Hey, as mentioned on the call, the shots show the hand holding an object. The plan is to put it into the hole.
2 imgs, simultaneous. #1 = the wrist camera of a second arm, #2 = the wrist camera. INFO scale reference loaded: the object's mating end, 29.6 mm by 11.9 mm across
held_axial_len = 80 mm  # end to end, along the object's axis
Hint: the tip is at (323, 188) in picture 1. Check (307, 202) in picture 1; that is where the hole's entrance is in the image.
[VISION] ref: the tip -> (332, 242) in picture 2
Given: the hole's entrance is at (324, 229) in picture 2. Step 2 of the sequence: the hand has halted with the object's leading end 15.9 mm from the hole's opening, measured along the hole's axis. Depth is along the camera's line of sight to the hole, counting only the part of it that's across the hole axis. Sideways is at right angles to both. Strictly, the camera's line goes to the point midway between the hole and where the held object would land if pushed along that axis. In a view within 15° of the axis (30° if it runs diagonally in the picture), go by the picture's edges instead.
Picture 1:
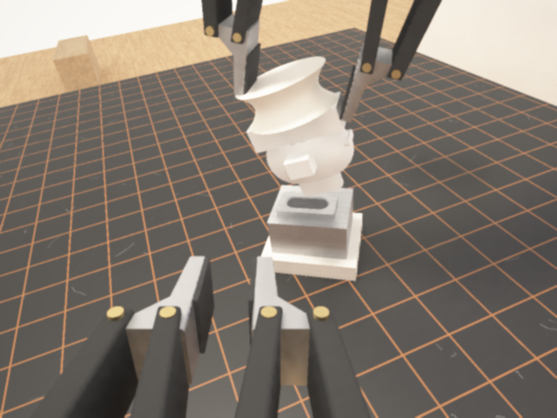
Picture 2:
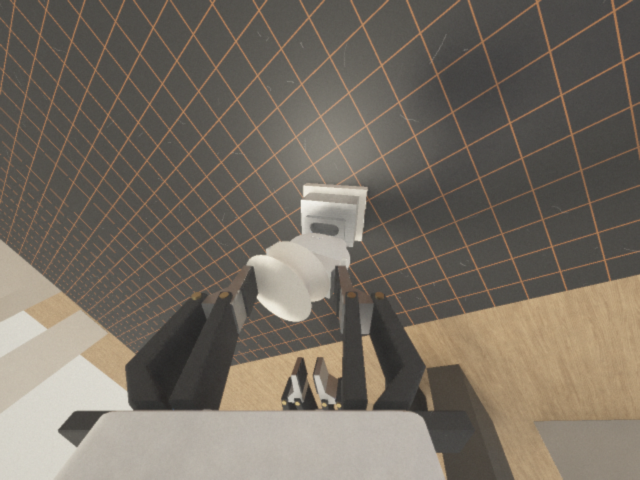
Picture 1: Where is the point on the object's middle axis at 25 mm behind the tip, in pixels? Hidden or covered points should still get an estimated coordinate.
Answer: (310, 157)
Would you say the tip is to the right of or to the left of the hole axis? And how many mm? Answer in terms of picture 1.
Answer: 11.6 mm right
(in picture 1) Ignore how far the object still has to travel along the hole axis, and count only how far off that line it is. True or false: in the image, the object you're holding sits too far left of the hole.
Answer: False
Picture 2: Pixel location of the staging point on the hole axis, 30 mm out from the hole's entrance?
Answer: (316, 243)
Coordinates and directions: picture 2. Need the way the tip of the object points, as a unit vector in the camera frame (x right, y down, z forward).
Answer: [0.52, -0.38, 0.76]
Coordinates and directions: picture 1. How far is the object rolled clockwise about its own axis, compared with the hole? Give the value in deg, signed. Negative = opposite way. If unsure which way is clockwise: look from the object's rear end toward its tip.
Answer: 0
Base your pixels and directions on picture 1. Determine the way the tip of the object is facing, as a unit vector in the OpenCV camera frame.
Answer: [0.38, 0.78, 0.50]
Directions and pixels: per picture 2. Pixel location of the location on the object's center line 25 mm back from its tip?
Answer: (319, 253)
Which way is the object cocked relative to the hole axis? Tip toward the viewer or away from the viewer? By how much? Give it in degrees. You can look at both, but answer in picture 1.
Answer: 4 degrees toward
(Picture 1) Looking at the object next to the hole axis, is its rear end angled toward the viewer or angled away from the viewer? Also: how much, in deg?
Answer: 4 degrees away
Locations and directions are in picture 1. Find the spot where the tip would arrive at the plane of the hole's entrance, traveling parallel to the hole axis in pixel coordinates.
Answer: (323, 206)
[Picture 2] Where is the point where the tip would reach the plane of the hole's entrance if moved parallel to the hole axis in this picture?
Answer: (336, 234)
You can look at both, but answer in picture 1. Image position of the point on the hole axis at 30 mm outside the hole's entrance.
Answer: (304, 167)
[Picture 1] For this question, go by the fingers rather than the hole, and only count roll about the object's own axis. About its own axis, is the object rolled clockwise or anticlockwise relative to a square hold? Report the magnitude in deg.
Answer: 1 degree clockwise
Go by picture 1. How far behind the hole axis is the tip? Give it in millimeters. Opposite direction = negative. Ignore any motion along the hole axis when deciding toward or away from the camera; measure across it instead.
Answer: -6.6
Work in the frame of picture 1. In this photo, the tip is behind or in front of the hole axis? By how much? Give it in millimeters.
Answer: 6.6 mm in front
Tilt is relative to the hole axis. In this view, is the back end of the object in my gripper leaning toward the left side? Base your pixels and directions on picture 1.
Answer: Yes
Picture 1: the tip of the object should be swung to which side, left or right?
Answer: left
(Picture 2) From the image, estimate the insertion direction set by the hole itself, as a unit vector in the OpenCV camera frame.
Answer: [0.25, -0.45, 0.86]
